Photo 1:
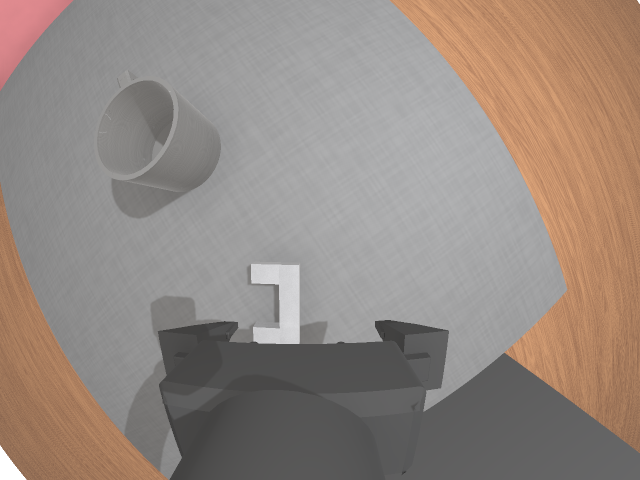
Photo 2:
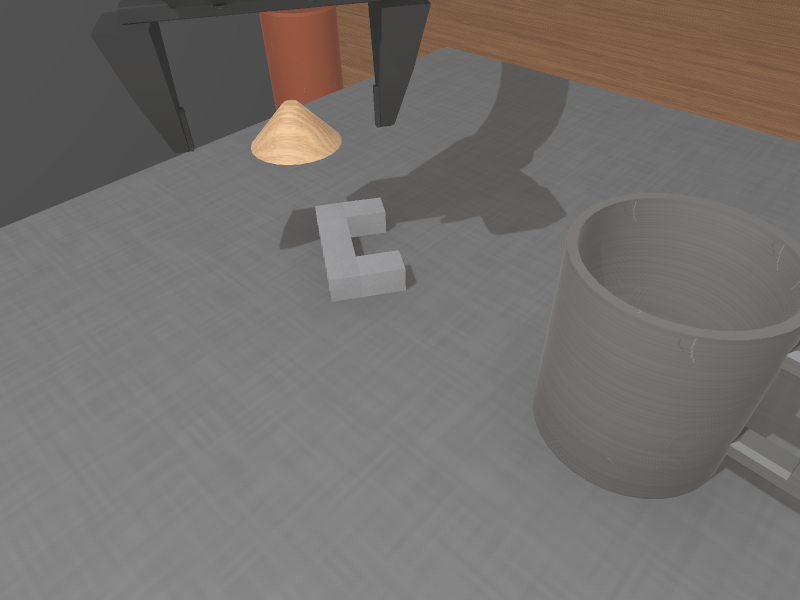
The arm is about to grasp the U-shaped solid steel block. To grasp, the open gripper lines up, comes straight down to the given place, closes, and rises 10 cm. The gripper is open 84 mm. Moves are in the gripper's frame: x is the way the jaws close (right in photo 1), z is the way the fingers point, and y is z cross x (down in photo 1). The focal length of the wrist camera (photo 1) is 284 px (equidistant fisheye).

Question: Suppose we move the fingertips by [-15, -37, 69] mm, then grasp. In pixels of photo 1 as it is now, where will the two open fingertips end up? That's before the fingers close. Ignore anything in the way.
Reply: [241, 254] and [341, 252]

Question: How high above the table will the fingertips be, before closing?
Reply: 12 mm

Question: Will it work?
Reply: No.

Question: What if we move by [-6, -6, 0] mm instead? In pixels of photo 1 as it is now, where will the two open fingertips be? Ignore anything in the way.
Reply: [228, 315] and [365, 314]

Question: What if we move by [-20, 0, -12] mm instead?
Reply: [201, 329] and [344, 332]

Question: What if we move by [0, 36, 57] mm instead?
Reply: [260, 341] and [361, 340]
